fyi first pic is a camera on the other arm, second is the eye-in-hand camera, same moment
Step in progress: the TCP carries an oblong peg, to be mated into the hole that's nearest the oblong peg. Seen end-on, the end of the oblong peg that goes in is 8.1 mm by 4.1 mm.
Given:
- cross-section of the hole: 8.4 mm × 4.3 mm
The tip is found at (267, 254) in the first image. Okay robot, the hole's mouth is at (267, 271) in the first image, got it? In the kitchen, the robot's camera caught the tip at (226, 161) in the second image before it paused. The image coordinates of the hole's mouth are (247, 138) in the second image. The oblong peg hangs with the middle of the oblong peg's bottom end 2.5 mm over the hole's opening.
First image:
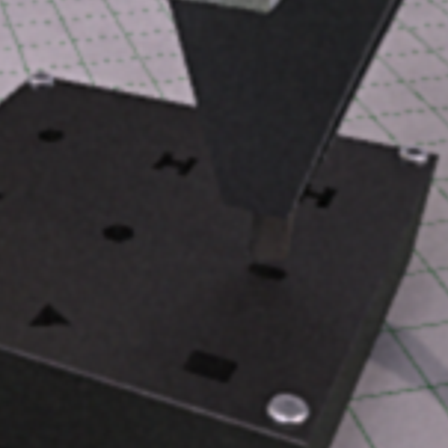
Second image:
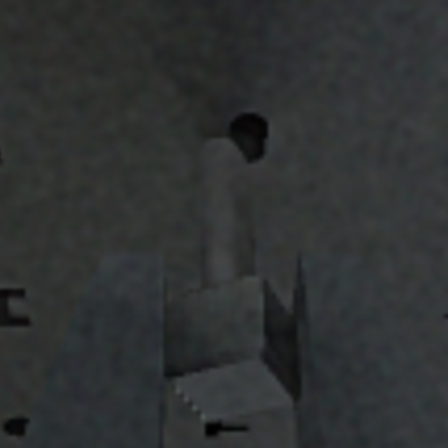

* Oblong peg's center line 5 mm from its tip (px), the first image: (270, 234)
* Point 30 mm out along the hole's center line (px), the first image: (286, 140)
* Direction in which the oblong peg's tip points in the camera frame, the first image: [0.03, 0.73, 0.68]
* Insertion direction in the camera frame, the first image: [0.03, 0.73, 0.68]
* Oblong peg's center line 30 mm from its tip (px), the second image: (233, 389)
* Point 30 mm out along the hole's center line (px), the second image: (257, 362)
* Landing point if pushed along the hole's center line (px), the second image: (225, 144)
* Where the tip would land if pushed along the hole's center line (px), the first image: (266, 264)

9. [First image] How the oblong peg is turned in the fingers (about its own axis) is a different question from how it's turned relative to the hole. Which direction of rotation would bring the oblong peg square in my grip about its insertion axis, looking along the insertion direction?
Clockwise

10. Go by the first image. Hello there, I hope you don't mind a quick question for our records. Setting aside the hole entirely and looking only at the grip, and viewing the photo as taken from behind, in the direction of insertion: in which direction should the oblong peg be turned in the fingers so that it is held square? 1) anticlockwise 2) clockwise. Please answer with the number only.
2

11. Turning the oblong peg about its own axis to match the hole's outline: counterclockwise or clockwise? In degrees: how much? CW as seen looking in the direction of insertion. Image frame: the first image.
Clockwise, 25°

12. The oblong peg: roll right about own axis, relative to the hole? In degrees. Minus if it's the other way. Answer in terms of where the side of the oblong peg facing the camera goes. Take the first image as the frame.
25

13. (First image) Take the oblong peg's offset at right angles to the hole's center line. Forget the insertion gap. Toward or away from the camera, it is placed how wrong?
Too far away from the camera

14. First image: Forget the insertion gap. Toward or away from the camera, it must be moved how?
Toward the camera

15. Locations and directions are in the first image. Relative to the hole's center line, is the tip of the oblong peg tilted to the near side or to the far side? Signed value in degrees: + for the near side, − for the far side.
0

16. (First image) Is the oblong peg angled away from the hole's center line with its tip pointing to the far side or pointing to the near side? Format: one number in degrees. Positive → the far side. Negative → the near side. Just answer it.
0

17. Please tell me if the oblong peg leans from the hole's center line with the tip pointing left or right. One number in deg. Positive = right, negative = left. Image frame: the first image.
0
